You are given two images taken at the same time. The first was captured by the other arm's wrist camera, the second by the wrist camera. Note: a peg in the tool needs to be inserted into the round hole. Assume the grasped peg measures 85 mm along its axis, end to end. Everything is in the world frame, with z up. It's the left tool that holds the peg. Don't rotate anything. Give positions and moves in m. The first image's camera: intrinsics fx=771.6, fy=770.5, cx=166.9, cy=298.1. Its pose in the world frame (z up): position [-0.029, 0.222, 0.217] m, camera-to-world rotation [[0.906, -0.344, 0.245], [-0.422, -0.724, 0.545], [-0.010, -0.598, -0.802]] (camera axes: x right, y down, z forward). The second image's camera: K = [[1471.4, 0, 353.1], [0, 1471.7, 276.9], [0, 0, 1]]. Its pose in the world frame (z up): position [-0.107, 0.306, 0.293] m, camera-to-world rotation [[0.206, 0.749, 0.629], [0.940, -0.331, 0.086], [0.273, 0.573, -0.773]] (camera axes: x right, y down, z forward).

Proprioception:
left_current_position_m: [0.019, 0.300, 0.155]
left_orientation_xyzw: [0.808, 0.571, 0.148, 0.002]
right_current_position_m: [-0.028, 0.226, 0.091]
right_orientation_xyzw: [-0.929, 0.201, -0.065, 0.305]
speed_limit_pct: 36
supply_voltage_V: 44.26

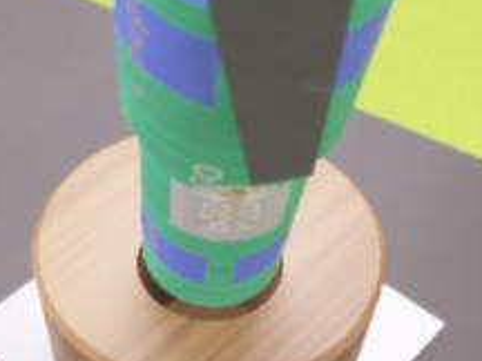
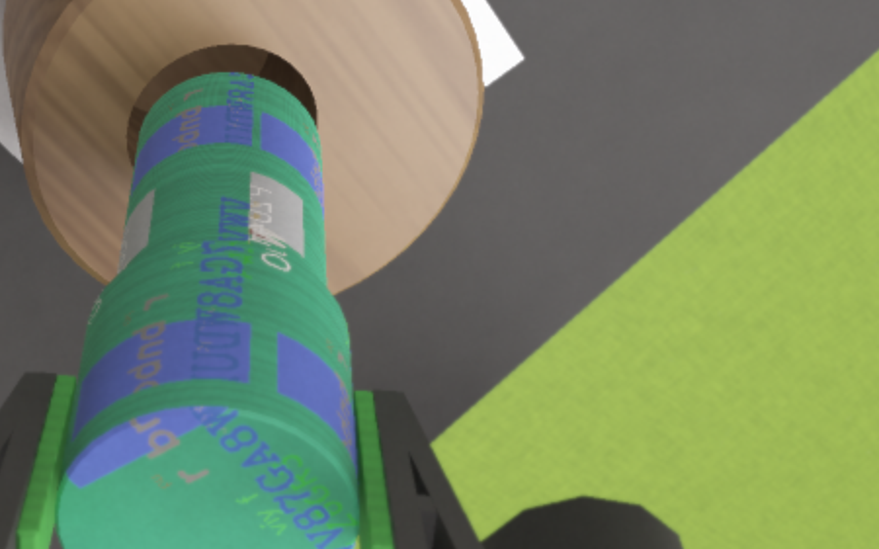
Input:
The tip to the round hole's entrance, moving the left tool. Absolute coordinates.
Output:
[0.019, 0.300, 0.150]
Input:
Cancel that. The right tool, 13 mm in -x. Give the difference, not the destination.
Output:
[-0.013, 0.000, 0.000]
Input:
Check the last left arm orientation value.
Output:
[0.808, 0.571, 0.148, 0.002]
